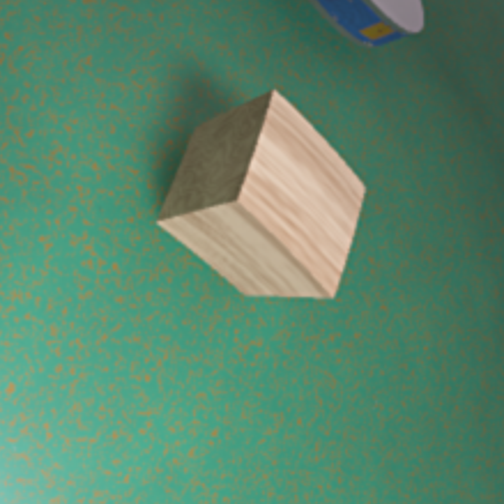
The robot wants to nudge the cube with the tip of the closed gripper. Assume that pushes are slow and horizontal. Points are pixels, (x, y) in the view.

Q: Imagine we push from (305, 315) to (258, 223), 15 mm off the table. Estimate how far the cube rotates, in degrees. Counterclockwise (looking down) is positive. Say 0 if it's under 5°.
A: 0
